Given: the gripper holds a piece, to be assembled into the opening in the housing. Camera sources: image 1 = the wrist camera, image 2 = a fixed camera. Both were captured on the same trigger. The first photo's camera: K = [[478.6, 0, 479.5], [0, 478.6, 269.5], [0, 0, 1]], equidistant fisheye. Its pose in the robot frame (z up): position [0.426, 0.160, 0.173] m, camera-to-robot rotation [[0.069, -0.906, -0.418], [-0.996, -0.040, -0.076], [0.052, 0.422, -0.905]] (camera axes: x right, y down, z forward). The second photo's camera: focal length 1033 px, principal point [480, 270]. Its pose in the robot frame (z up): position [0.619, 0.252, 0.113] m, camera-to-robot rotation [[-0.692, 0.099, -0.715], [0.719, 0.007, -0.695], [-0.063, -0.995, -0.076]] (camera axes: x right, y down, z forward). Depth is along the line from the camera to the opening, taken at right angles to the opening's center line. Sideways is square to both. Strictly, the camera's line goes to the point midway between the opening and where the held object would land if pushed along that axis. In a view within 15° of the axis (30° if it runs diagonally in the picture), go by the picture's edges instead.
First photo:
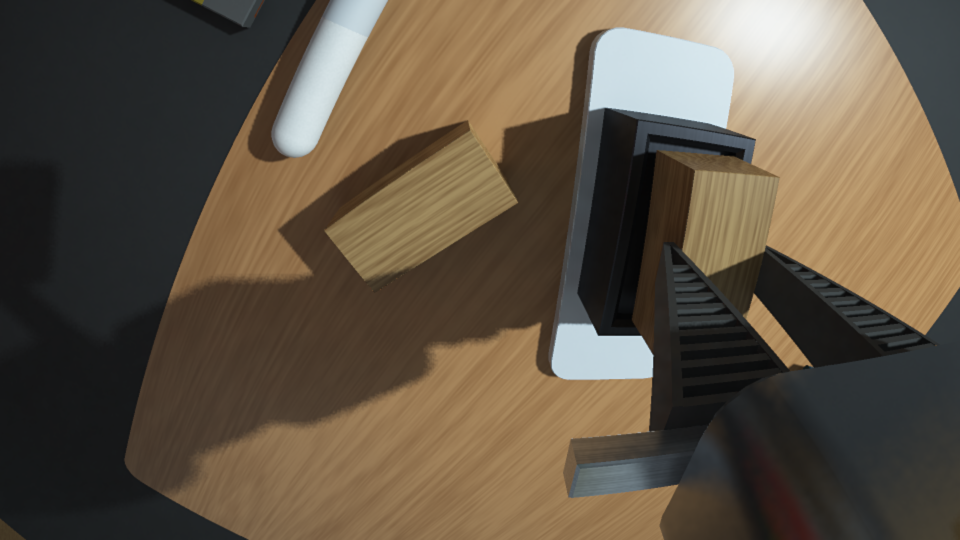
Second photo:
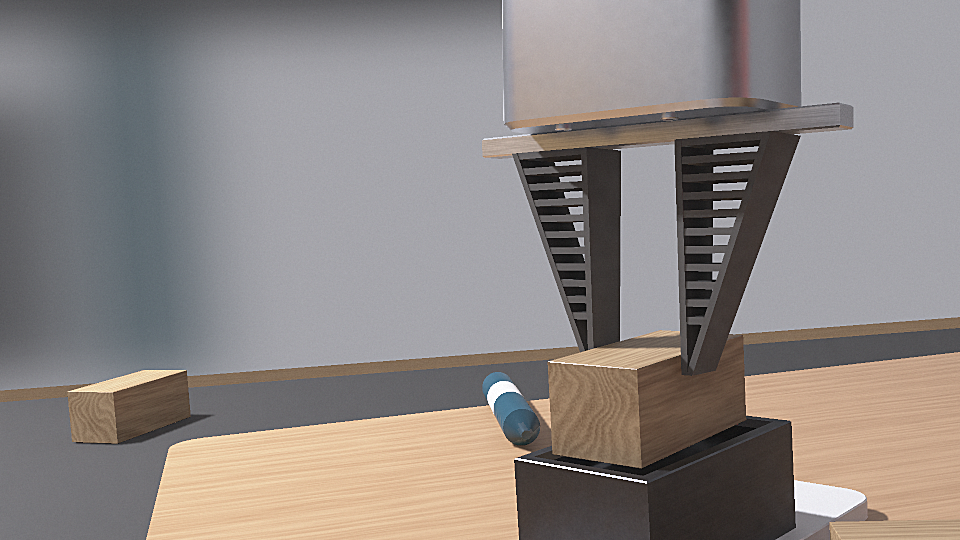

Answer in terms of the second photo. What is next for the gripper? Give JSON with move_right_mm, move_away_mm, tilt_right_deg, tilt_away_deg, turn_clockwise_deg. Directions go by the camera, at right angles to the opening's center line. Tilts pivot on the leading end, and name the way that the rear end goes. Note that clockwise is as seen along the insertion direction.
{"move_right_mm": 1.2, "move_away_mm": -0.7, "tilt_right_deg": 0, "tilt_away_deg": 0, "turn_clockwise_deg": 3}
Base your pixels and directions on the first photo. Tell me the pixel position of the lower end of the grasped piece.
[683, 240]
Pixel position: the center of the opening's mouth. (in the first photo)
[679, 240]
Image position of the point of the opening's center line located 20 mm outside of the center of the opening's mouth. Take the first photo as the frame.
[707, 265]
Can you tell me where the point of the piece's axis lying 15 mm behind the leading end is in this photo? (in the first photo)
[703, 259]
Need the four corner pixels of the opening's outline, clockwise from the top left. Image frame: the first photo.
[652, 140], [739, 154], [697, 322], [617, 322]
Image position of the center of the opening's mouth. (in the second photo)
[658, 438]
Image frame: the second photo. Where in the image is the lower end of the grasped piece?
[653, 436]
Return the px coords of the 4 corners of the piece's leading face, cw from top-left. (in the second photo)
[552, 454], [663, 410], [746, 420], [641, 468]
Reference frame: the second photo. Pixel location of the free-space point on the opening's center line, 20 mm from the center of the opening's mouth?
[654, 369]
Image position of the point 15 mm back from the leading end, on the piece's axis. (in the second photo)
[651, 385]
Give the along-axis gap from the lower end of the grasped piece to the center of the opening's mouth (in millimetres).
0.3
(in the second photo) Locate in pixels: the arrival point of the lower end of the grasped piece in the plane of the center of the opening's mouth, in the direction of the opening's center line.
[653, 438]
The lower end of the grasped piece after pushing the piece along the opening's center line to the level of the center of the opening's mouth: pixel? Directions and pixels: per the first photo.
[683, 240]
